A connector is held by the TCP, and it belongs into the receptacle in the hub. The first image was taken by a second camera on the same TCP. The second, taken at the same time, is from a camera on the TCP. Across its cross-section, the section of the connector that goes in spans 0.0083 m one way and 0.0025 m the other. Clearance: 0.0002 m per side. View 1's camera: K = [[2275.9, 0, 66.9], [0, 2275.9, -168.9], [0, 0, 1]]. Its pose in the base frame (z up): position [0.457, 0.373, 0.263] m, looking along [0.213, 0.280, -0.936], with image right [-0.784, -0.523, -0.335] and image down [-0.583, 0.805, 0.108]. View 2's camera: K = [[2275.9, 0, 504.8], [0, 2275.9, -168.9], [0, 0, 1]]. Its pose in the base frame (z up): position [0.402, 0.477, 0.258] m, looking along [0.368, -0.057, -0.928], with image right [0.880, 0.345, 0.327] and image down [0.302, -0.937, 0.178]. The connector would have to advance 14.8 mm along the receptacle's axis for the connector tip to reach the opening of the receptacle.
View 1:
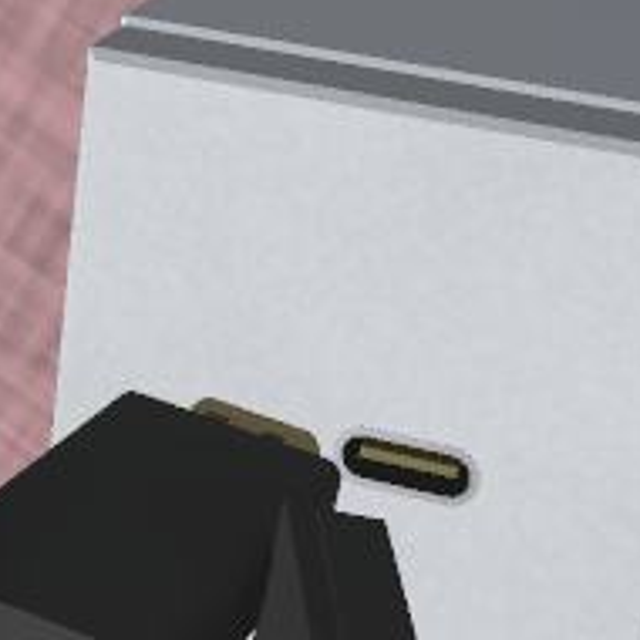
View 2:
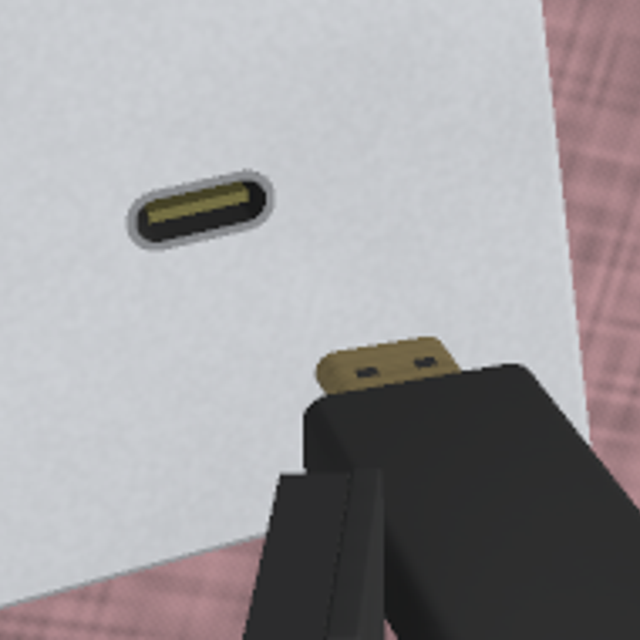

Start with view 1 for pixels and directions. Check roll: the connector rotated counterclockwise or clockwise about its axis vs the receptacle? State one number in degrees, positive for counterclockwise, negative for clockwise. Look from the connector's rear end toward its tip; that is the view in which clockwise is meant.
-6
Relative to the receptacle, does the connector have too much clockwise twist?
Yes.
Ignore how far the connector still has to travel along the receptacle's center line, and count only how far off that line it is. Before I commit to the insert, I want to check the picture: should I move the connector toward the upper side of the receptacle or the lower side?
Move it toward the lower side in the picture.
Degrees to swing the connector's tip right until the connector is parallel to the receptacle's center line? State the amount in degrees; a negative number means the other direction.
-1
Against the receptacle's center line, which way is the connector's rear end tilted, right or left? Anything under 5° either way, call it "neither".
neither
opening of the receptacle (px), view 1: (405, 466)
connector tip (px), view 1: (256, 432)
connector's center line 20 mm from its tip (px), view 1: (154, 531)
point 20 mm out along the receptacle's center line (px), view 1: (339, 592)
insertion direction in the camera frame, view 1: [0.33, -0.11, 0.94]
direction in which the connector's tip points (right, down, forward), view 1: [0.35, -0.02, 0.94]
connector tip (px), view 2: (379, 360)
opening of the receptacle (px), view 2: (201, 210)
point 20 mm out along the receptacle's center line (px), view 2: (272, 326)
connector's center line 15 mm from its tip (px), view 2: (463, 486)
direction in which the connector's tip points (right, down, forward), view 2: [-0.36, -0.26, 0.90]
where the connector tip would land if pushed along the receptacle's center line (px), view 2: (318, 274)
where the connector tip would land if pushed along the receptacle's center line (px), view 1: (312, 354)
